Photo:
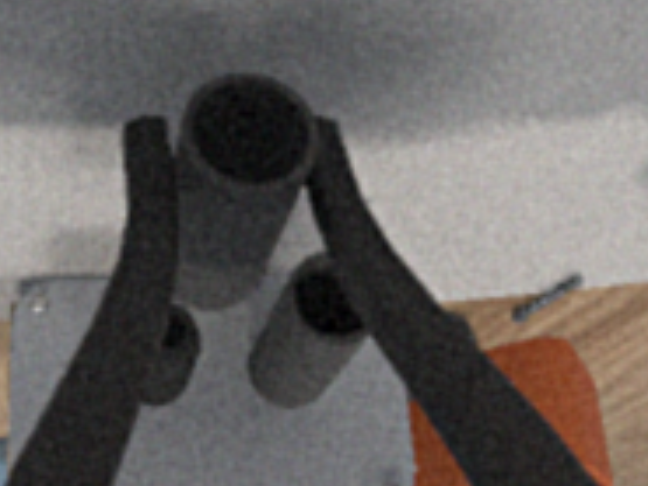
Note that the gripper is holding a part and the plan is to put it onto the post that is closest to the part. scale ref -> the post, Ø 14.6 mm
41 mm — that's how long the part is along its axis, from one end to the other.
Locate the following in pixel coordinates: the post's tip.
(166, 331)
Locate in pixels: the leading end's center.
(209, 260)
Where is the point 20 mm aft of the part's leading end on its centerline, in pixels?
(227, 205)
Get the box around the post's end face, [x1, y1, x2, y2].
[134, 302, 197, 360]
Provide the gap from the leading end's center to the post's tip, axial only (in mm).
26
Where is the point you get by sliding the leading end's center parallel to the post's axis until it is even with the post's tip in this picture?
(190, 316)
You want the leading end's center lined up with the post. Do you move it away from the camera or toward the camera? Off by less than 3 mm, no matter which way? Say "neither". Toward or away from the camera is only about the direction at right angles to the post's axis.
toward
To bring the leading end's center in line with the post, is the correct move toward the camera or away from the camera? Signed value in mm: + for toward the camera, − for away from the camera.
4
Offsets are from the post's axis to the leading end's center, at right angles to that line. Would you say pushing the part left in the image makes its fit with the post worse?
No
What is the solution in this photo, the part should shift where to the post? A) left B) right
A
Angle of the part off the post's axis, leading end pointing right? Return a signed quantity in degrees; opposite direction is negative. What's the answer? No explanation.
-0.3
